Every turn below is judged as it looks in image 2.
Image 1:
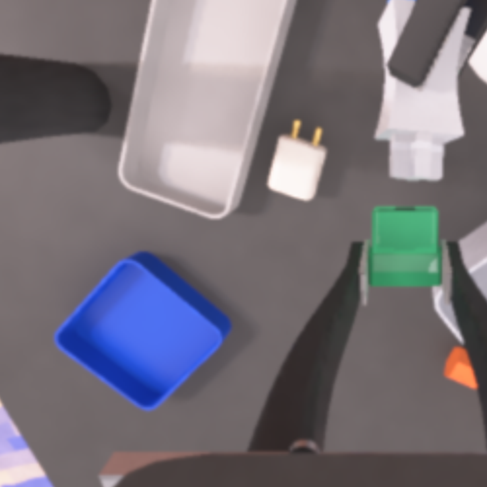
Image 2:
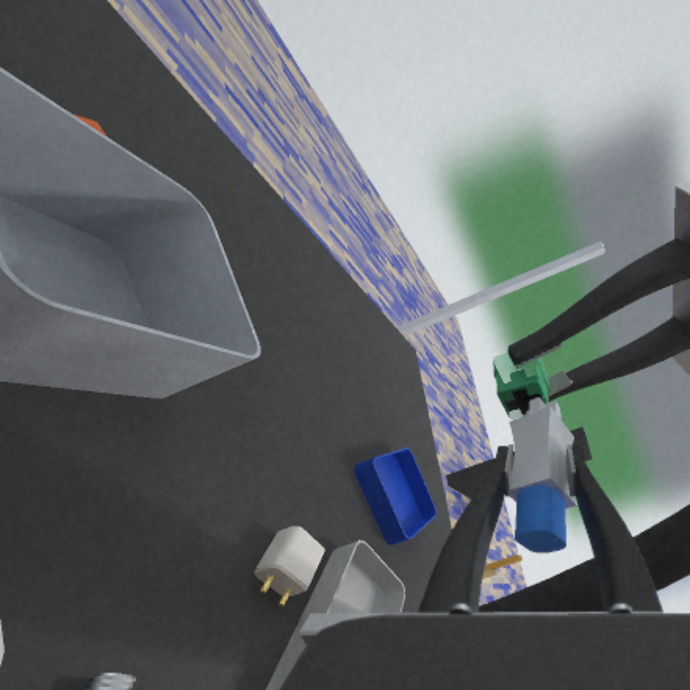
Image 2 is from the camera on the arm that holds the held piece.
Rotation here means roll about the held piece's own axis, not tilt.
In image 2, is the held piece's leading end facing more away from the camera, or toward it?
Away
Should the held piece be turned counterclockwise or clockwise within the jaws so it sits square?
Clockwise
